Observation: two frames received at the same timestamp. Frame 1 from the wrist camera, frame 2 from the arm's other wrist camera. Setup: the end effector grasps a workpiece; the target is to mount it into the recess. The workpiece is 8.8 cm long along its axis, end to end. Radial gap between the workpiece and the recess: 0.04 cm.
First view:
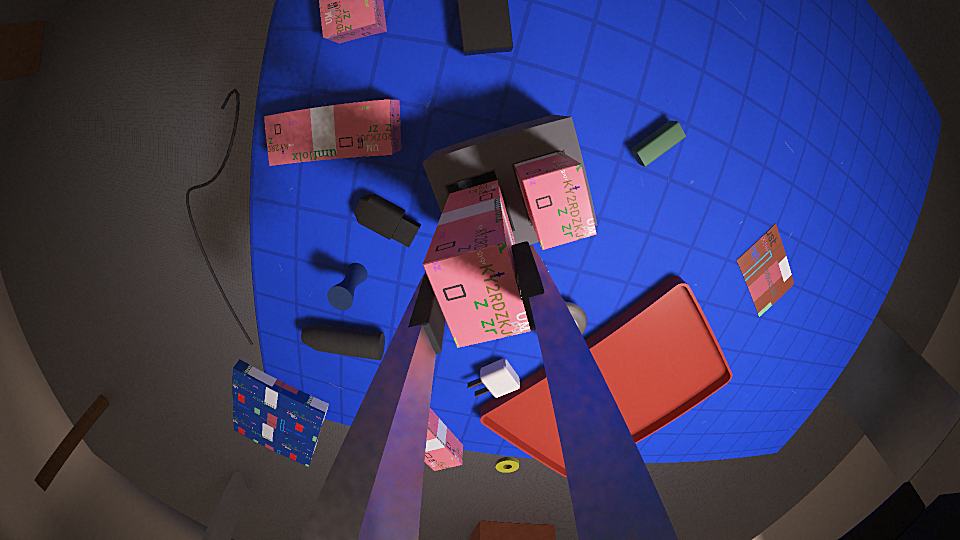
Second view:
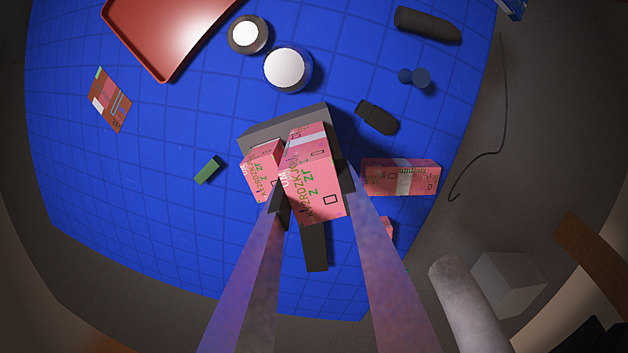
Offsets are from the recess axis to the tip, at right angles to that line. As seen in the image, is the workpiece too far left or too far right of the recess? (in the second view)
Too far left
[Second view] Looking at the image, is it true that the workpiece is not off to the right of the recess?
Yes
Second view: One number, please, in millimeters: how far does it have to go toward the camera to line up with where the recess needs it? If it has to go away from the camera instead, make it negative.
-3.7 mm
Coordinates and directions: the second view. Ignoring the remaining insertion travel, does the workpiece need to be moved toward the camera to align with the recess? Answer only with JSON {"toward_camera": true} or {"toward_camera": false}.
{"toward_camera": false}
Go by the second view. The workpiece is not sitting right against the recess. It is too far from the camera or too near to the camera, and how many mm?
Too near to the camera, by 3.7 mm.
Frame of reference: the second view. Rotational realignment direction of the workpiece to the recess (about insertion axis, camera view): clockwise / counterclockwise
counterclockwise
